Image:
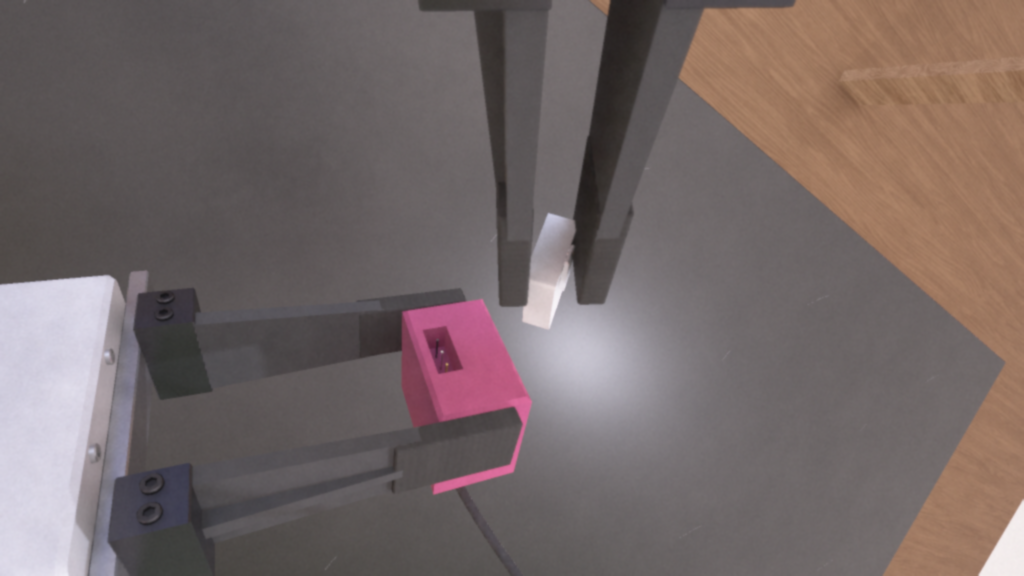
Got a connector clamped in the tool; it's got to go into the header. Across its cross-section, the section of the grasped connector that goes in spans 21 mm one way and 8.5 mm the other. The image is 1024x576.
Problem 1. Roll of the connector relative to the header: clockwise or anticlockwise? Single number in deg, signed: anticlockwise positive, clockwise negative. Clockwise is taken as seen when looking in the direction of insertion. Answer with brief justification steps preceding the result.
Across its leading end, its midline runs from [532, 294] to [558, 301]
Matched to the header, that would run from [533, 301] to [557, 293]
So it's rolled about 38° clockwise
Answer: -38

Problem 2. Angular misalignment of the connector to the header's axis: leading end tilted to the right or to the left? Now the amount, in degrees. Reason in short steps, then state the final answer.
Leading end at [545, 297]
20 mm back along its center line: [549, 264]
If it were straight, that would be at [557, 248]
The difference has a component of 6.3 px to the left
At about 3.43 px/mm, that's 6.3 / 3.43 = 1.8 mm
Its back end leans asin(1.8 / 20) = 5° that way, so its leading end points to the right
Answer: Right, 5 degrees

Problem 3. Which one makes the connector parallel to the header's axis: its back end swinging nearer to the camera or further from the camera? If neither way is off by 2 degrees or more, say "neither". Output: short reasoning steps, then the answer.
If it were straight, the connector would be seen about 49° from end-on
It's seen about 29° from end-on
Its back end leans 49 - 29 = 20° nearer to the camera, so its leading end points further from the camera
Answer: Further

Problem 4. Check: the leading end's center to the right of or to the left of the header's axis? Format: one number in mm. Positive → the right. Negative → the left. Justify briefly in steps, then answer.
Leading end at [545, 297], header at [442, 349]
Gap along the axis ≈ 32.2 mm
Pushed straight in, it lands at [529, 364]
Its miss has a component of 88.4 px to the right
Scale that way ≈ 2.82 px/mm
Offset = 88.4 / 2.82 = 31.3 mm
Answer: 31.3

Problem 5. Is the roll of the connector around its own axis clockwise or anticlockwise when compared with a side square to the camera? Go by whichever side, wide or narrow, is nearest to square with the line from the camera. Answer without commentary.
Clockwise

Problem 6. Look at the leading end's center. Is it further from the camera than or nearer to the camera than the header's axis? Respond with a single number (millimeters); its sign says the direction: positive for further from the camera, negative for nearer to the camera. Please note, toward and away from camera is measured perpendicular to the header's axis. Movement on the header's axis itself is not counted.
-0.7

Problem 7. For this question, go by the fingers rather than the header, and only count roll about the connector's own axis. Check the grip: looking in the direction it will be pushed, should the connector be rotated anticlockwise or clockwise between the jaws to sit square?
It should be rotated anticlockwise between the jaws.

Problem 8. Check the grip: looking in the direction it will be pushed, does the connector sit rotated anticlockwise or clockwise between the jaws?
It sits rotated clockwise between the jaws.

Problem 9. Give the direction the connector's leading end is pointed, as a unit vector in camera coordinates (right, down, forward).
[-0.02, 0.48, 0.88]
